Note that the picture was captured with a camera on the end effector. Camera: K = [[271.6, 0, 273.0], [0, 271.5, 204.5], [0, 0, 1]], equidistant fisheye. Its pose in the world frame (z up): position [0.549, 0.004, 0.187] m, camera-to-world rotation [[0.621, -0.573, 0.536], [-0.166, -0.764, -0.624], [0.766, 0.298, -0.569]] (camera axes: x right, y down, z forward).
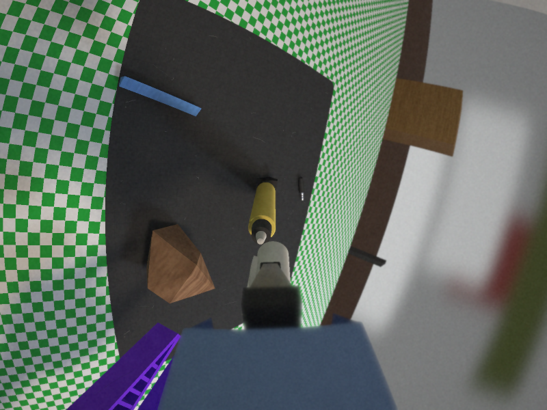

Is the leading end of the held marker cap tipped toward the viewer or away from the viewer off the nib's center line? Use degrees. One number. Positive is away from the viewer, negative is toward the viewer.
0.0

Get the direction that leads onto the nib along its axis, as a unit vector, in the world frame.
[0.69, -0.35, -0.63]

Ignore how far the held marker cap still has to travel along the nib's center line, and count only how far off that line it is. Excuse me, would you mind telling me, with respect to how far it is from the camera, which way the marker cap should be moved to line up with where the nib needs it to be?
Farther from the camera

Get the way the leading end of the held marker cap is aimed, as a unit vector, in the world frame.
[0.70, -0.35, -0.62]

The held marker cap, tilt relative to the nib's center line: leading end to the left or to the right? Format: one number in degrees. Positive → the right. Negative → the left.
0.9

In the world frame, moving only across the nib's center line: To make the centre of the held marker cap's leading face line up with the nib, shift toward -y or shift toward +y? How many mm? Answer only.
+y, 0.3 mm

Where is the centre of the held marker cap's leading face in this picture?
(273, 254)

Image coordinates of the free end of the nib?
(260, 241)

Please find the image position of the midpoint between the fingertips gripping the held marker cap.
(271, 289)

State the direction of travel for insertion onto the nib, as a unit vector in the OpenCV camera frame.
[0.00, -0.32, 0.95]

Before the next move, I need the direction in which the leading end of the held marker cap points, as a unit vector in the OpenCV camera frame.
[0.02, -0.32, 0.95]

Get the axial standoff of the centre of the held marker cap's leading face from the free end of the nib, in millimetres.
20.0 mm

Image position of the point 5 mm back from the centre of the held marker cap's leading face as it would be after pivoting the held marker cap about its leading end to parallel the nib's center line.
(272, 259)

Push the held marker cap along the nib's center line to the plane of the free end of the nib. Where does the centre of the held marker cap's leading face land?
(273, 239)

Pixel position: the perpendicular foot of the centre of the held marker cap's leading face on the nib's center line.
(258, 256)
